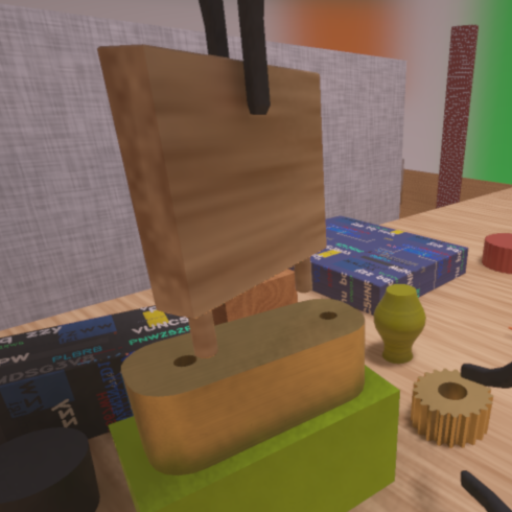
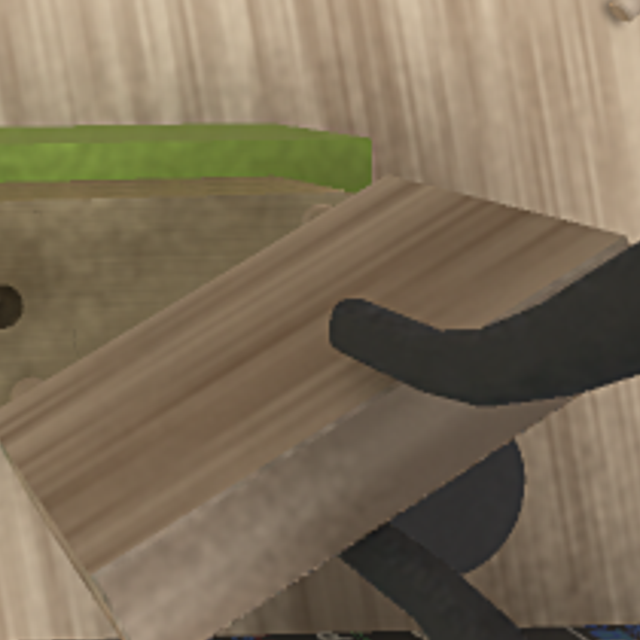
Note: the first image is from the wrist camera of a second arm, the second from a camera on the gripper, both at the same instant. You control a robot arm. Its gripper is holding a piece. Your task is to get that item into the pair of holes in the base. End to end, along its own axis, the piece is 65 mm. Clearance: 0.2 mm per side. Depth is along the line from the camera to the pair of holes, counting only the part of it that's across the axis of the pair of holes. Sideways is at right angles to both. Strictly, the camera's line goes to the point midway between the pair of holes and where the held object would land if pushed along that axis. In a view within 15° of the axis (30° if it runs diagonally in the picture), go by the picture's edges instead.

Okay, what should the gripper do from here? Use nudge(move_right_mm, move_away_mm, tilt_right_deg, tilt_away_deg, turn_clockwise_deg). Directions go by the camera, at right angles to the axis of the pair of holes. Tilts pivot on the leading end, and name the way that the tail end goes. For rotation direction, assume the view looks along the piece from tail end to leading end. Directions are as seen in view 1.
nudge(-0.2, -0.1, 0, -1, 28)
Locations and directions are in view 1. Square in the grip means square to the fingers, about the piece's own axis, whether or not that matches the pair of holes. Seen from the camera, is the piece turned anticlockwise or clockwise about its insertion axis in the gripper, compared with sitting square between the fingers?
Anticlockwise
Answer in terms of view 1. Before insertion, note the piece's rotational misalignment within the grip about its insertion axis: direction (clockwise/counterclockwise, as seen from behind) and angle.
Counterclockwise, 28°
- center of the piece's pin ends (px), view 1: [262, 317]
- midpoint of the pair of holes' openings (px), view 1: [264, 335]
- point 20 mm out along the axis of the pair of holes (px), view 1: [257, 273]
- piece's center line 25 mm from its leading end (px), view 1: [253, 233]
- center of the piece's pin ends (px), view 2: [177, 307]
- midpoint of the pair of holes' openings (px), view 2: [164, 299]
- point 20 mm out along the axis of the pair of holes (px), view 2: [213, 327]
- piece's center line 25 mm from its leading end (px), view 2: [243, 350]
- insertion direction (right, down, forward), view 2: [-0.23, 0.00, 0.97]
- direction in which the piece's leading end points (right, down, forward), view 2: [-0.23, -0.02, 0.97]
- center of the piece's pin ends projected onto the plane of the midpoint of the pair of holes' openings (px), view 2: [163, 300]
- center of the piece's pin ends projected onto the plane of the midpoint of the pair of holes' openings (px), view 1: [264, 335]
